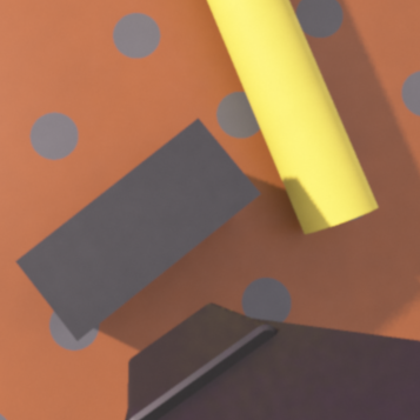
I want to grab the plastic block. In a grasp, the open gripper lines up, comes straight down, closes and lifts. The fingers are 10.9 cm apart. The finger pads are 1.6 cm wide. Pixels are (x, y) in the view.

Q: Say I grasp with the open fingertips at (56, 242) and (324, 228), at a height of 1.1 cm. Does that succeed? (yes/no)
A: no
